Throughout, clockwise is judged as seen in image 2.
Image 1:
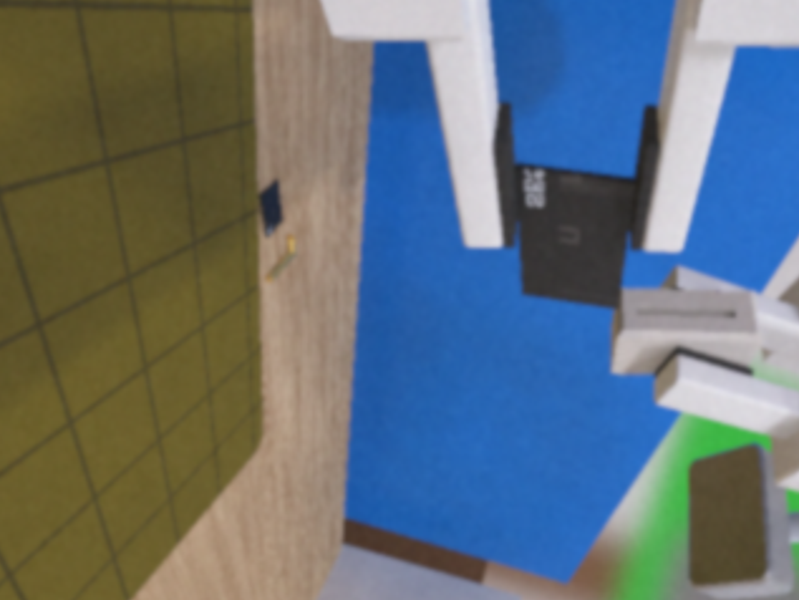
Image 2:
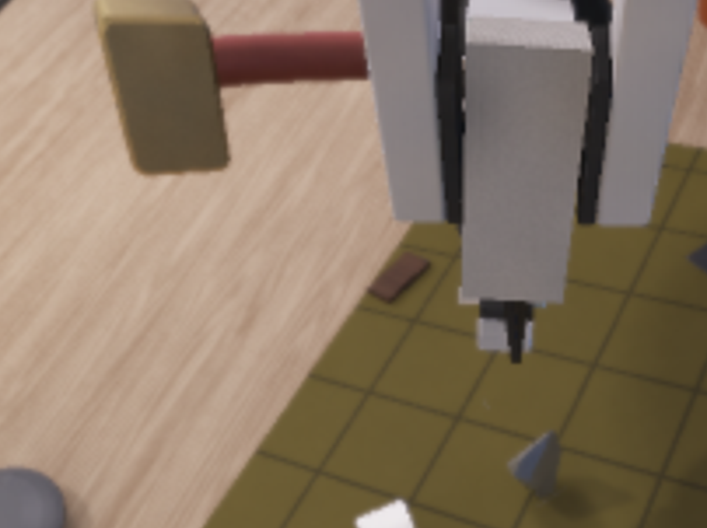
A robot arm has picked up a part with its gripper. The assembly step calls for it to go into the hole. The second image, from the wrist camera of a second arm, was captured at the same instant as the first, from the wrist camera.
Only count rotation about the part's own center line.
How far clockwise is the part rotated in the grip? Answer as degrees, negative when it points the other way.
-10.3
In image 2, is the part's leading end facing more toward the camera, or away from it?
Toward
